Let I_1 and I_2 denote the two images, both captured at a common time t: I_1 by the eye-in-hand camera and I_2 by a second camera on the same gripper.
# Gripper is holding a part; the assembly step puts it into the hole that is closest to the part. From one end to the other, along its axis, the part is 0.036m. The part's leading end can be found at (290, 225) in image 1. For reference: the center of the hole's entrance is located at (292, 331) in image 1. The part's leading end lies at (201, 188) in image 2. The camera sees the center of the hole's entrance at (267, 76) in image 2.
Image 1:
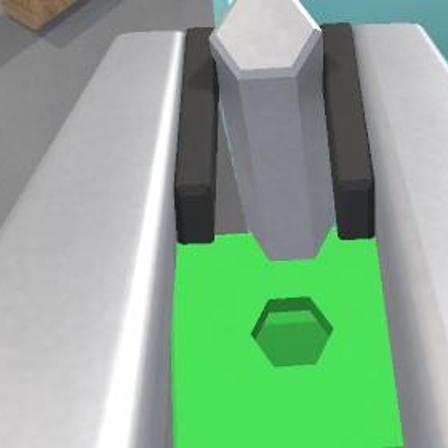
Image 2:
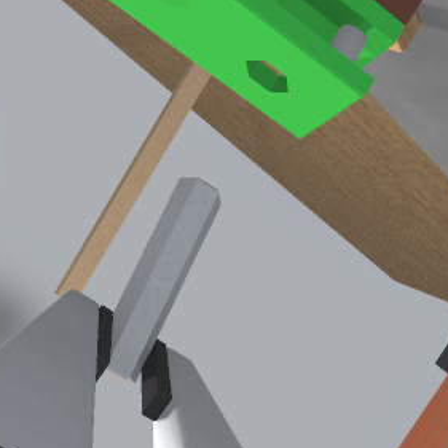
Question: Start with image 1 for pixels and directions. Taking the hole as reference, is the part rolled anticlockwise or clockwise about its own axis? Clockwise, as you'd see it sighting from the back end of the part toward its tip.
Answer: clockwise

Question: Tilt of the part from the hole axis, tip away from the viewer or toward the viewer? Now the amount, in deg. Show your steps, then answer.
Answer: If it were straight, the part would be seen about 29° from end-on
It's seen about 24° from end-on
Its back end leans 29 - 24 = 5° toward the viewer, so its tip points away from the viewer
So: 5 degrees away

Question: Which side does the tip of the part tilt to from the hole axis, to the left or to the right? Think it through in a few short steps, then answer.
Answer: Tip at (290, 225)
30 mm back along its center line: (270, 70)
If it were straight, that would be at (287, 37)
The difference has a component of 18.1 px to the left
At about 12.75 px/mm, that's 18.1 / 12.75 = 1.4 mm
Its back end leans asin(1.4 / 30) = 3° that way, so its tip points to the right
So: right

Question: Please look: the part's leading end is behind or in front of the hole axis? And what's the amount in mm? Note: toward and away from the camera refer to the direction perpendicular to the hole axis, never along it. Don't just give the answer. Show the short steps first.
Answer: Image 1: tip at (290, 225), hole at (292, 331)
Image 2: tip at (201, 188), hole at (267, 76)
Let g be the gap along the axis, d the offset away from image 1's camera, and s the offset to the right in image 1
s ≈ 0.1 mm
In image 1 it looks 9.8 mm out along the axis: 0.42 g + 0.91 d = 9.8
In image 2 it looks 20.4 mm out along the axis: 0.9 g + 0.44 d - 0.09 s = 20.4
Solving: g = 22.5 mm, d = 0.4 mm
So: 0.4 mm behind

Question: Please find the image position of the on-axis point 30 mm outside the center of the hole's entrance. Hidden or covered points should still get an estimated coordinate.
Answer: (289, 188)

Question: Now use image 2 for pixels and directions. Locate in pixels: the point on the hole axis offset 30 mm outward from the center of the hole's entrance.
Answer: (181, 225)

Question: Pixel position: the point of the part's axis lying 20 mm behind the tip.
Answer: (152, 291)

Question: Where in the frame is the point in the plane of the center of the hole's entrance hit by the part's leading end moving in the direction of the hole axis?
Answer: (266, 76)

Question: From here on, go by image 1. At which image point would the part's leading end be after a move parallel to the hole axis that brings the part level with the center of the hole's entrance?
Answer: (292, 329)

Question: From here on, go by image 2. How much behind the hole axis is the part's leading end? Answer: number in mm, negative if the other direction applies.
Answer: 0.2
